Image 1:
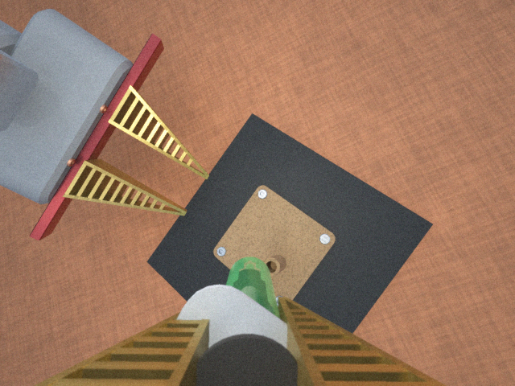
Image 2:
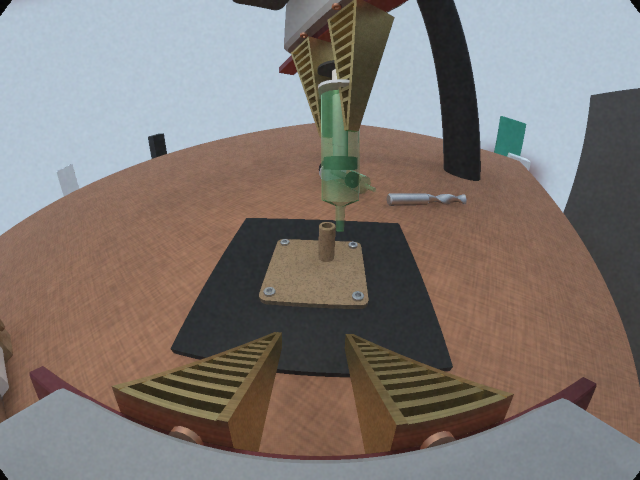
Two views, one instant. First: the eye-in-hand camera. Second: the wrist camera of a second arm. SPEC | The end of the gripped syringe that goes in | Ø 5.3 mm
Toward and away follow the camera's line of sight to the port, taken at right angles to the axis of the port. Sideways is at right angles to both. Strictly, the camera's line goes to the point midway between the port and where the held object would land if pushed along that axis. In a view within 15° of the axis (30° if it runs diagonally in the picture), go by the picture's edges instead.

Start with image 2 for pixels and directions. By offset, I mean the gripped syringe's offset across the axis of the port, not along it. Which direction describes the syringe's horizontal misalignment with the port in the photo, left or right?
Right
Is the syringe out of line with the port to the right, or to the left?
right
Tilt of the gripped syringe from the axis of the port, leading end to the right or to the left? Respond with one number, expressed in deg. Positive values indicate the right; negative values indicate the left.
+2
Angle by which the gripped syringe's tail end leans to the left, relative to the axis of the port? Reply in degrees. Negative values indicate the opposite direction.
+2
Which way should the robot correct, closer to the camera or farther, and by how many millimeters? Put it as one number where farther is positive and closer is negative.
+8.4 mm
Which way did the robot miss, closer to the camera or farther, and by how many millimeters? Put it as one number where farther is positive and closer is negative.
-8.4 mm
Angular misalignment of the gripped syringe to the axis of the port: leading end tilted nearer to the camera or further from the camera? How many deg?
Nearer, 18°
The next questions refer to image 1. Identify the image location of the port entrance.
(271, 267)
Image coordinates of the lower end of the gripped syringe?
(250, 267)
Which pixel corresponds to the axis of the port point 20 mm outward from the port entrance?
(261, 271)
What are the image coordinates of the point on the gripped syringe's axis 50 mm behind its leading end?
(248, 309)
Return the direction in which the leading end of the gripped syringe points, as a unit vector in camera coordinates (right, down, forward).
[-0.02, 0.00, 1.00]
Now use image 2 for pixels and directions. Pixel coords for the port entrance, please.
(327, 225)
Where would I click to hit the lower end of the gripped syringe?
(340, 230)
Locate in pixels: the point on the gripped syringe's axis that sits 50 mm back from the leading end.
(340, 136)
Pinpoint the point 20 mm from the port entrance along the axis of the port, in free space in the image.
(328, 192)
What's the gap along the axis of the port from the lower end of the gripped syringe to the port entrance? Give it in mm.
1.8 mm
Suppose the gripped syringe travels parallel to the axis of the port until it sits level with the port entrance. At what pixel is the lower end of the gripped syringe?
(339, 233)
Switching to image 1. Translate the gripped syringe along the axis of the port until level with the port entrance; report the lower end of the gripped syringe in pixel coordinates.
(250, 267)
